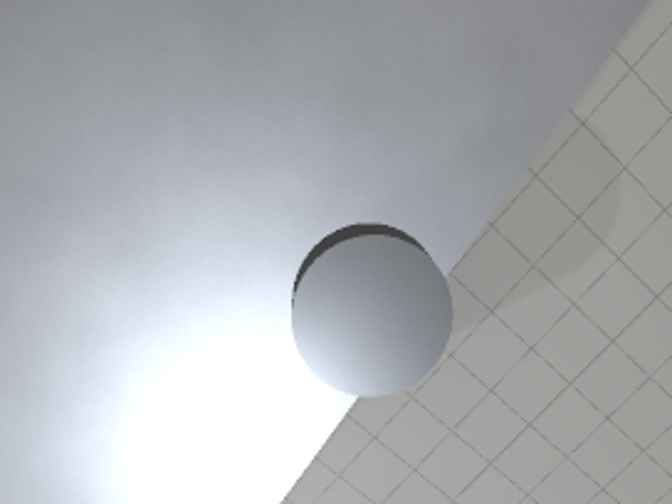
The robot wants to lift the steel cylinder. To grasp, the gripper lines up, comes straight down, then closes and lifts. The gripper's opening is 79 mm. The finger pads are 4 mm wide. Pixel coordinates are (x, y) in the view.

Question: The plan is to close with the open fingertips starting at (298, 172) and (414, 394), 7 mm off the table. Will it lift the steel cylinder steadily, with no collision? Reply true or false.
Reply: true
